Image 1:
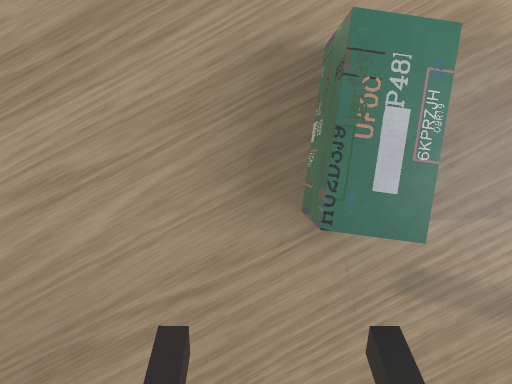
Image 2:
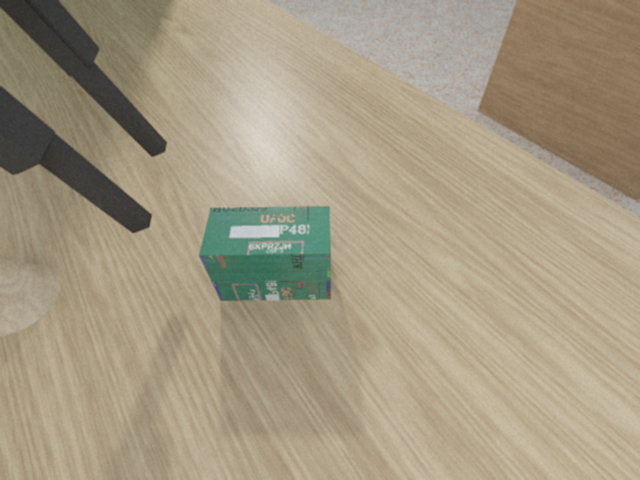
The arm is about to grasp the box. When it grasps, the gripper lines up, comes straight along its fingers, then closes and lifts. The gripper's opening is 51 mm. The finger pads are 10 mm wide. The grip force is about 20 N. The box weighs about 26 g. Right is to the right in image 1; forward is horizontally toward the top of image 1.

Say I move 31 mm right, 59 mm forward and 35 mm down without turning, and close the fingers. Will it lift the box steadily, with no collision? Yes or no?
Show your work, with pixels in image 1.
Open fingertips: (288, 136) and (430, 138)
Their height above the table: 21 mm
Way in: clear.
The fingers overlap it by 30 mm from their tips.
Width at the pads: 34 mm
Once gripped, the pads press on it about 5° from head-on.
Weight: about 26 g
Center of mass: (368, 132)
The pads can hold that.
Answer: Yes

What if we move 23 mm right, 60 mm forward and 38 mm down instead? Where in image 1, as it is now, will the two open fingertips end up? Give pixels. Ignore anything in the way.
(265, 134) and (405, 135)
